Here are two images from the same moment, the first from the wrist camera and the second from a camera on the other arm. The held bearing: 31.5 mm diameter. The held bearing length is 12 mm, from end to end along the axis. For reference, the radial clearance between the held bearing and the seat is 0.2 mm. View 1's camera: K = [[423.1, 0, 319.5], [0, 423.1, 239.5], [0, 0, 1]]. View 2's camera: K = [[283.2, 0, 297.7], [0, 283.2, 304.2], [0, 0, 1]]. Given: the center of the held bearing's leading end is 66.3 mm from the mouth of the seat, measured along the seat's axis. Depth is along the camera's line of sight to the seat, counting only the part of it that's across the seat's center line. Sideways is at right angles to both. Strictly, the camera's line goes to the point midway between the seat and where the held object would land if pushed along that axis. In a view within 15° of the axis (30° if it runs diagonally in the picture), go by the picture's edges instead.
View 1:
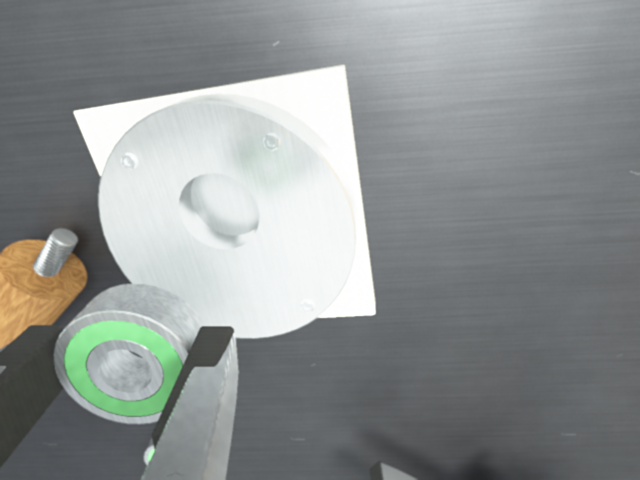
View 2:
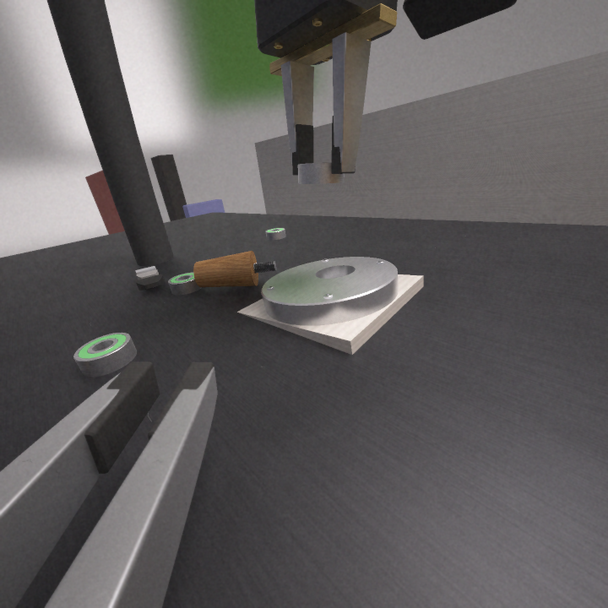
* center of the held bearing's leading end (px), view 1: x=145, y=339
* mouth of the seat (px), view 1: x=218, y=212
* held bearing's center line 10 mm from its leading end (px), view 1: x=128, y=365
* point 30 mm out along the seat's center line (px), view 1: x=187, y=251
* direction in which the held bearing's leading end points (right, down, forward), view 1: [0.00, -0.38, 0.92]
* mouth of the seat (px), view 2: x=335, y=271
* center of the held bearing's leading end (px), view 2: x=321, y=182
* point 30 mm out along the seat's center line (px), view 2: x=329, y=233
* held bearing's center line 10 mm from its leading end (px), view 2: x=321, y=166
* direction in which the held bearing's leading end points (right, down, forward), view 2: [0.03, 0.91, 0.42]
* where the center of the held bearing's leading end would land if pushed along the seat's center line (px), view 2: x=334, y=273
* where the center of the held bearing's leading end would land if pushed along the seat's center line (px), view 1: x=228, y=223

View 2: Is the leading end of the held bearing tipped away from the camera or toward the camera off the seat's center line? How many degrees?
away, 1°

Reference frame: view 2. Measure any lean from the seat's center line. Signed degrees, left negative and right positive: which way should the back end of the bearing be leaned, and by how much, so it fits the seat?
-9°

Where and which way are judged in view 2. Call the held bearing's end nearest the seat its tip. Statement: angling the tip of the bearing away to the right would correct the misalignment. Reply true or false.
true

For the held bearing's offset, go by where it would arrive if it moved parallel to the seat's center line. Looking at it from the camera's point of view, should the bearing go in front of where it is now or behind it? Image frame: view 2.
behind

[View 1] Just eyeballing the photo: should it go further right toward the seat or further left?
It should go further left.

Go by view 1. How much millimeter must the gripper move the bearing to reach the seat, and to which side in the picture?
5.3 mm to the left
